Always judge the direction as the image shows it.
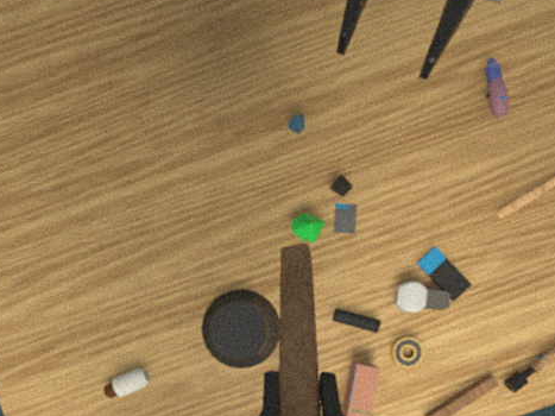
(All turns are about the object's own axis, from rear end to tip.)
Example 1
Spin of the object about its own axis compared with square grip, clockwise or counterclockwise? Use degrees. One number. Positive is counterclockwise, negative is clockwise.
13
